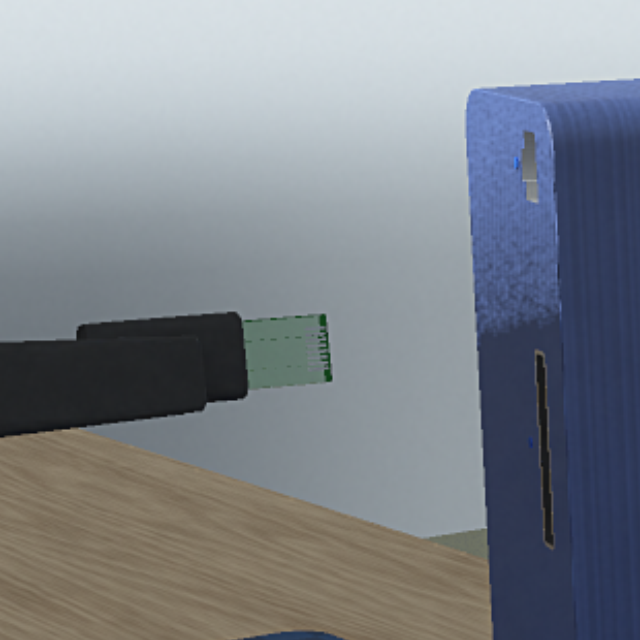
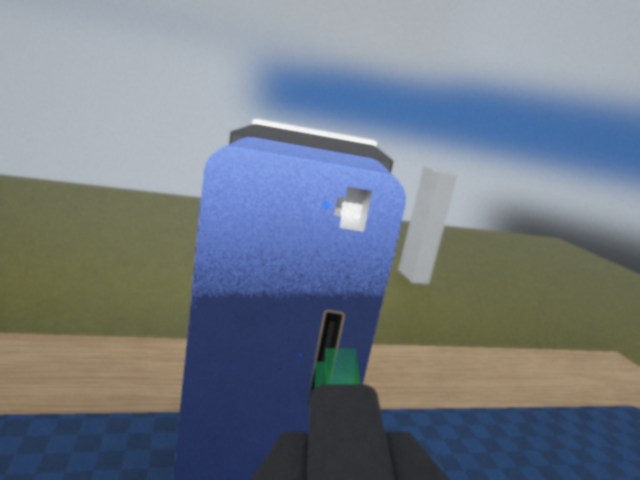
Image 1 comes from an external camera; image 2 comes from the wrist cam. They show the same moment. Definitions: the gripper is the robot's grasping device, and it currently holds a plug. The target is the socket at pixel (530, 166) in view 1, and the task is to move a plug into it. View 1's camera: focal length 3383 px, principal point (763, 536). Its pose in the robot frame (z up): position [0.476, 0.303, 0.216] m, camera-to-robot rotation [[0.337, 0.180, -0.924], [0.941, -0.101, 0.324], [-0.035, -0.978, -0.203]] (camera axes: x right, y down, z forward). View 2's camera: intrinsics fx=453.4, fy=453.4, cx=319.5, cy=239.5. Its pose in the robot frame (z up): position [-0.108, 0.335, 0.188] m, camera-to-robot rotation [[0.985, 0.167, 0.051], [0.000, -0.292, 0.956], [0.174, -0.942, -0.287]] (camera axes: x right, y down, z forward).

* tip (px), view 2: (340, 371)

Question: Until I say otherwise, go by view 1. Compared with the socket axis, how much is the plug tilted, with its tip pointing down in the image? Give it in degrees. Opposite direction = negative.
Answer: 0
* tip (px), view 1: (325, 348)
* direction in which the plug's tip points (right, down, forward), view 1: [0.94, -0.10, 0.32]
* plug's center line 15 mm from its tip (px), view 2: (343, 415)
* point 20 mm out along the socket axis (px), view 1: (418, 174)
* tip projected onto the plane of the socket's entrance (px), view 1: (537, 330)
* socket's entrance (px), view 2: (355, 209)
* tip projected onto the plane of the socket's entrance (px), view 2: (334, 300)

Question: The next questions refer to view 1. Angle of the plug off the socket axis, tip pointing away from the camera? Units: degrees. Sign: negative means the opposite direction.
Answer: 0

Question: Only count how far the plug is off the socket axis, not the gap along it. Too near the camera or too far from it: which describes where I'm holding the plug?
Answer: Too far from it.

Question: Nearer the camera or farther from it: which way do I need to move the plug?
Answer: Nearer the camera.

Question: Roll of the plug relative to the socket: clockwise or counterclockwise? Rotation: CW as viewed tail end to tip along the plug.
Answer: counterclockwise
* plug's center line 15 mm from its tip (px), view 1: (239, 355)
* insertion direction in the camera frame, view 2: [0.00, -0.29, 0.96]
